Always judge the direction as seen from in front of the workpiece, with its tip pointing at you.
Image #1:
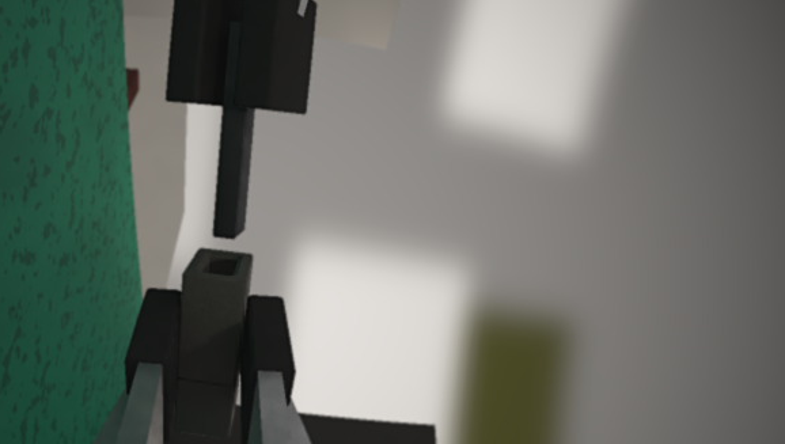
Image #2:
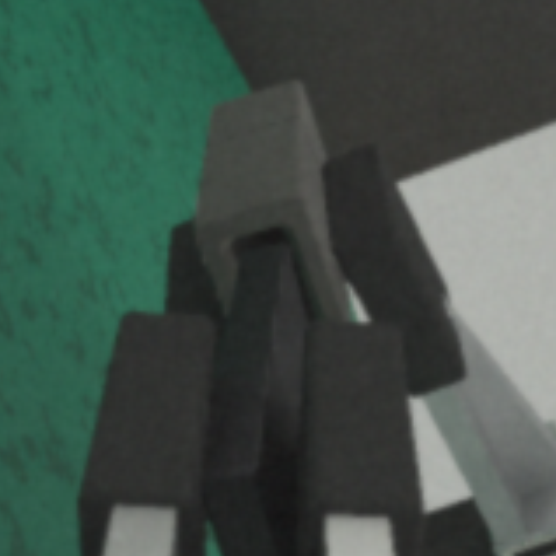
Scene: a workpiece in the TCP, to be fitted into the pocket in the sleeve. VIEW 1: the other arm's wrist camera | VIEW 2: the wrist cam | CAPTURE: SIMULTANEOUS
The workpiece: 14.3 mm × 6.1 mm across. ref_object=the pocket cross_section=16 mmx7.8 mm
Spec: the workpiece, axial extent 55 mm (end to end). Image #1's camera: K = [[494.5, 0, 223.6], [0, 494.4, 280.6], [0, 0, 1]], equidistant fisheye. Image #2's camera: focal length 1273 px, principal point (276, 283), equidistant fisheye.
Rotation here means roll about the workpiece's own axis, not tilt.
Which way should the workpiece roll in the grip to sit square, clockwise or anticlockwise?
anticlockwise
